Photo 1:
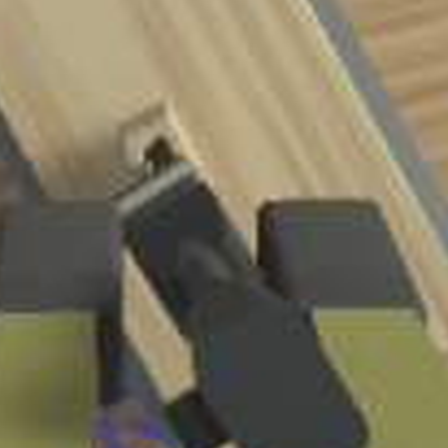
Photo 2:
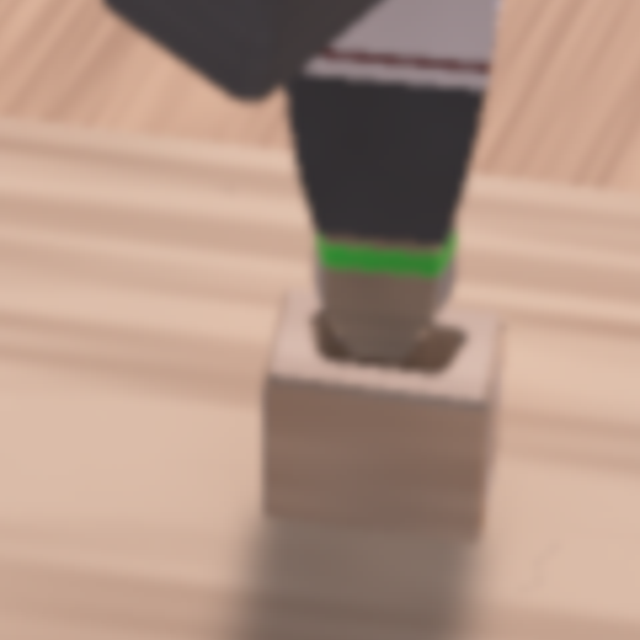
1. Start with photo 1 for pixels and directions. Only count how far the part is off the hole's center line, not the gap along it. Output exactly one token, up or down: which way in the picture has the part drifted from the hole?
down
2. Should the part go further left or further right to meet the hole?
right
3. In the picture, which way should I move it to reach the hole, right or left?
right
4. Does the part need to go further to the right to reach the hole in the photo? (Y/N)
Y
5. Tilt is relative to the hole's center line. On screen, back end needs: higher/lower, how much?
Lower, 3°
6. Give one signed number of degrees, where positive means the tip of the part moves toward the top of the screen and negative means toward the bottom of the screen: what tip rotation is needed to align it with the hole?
3
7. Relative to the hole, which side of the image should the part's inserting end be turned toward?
Right
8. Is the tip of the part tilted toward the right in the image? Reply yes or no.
no
